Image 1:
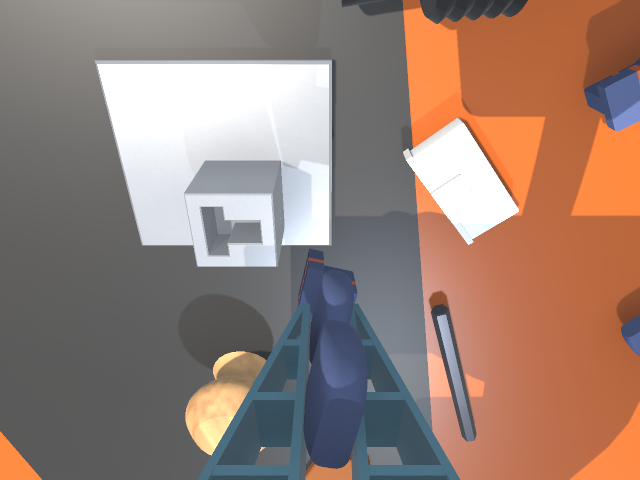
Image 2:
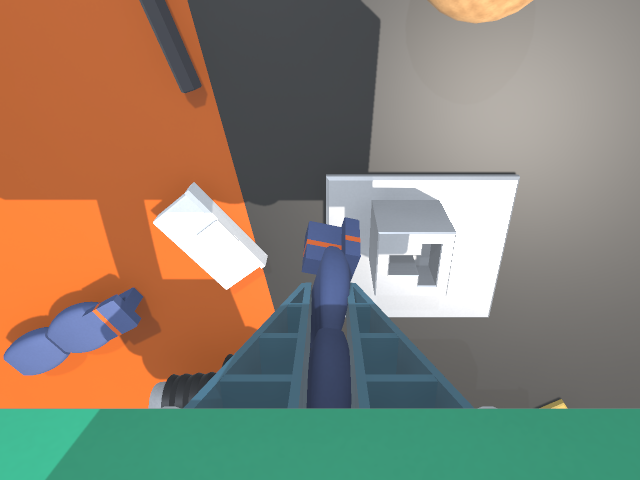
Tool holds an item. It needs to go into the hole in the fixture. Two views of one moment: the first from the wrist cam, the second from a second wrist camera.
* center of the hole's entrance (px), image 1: [232, 232]
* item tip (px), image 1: [327, 274]
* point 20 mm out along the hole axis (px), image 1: [217, 275]
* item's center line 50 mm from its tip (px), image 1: [333, 382]
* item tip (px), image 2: [330, 231]
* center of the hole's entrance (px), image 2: [413, 265]
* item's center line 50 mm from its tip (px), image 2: [324, 389]
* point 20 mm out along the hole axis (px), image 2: [426, 305]
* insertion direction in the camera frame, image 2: [0.00, -0.49, 0.87]
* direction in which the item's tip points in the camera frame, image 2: [0.03, -0.67, 0.74]
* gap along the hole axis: 1.8 mm
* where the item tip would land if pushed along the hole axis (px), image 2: [330, 229]
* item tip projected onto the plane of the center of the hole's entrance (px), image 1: [327, 271]
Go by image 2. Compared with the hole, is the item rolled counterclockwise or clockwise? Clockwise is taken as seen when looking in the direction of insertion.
clockwise
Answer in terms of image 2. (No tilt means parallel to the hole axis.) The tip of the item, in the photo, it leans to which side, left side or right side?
right
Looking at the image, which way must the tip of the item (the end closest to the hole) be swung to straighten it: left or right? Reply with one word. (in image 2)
left
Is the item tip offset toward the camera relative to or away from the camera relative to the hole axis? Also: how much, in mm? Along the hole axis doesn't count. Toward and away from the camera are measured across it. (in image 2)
toward, 17.8 mm
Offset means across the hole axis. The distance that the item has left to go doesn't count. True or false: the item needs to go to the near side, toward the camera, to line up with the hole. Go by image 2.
False
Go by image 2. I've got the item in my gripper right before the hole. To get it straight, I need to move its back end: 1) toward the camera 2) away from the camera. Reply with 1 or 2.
1
